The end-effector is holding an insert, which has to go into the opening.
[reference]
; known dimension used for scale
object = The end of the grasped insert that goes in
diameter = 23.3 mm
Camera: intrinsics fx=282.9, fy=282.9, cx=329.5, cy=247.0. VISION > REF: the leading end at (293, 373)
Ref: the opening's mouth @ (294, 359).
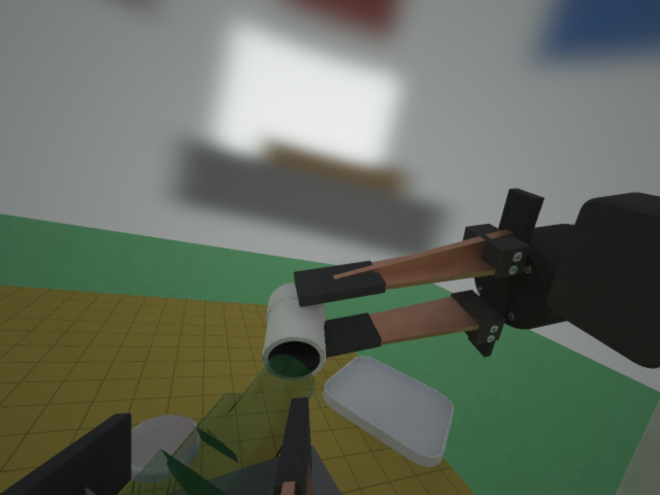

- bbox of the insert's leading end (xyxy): [272, 354, 315, 392]
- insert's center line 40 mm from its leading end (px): (227, 470)
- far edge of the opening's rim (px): (293, 377)
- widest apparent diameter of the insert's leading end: 51 px
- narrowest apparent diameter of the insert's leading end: 27 px
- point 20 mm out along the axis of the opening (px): (292, 402)
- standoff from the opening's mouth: 5.7 mm
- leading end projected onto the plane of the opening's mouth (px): (293, 362)
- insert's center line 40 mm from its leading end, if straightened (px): (287, 483)
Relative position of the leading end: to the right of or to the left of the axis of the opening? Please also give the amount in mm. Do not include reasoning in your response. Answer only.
left, 0.3 mm
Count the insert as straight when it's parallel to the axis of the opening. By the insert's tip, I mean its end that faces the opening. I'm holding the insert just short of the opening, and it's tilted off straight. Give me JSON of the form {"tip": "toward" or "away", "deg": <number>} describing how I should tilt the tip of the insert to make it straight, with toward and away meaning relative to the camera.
{"tip": "away", "deg": 4}
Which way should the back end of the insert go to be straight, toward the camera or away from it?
Toward the camera, by 4°.
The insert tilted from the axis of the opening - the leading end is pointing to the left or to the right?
right
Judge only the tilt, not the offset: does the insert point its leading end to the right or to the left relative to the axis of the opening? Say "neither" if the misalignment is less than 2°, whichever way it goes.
right
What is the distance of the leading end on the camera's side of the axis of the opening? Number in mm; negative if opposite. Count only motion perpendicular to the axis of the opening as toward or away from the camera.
-1.9
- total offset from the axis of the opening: 1.9 mm
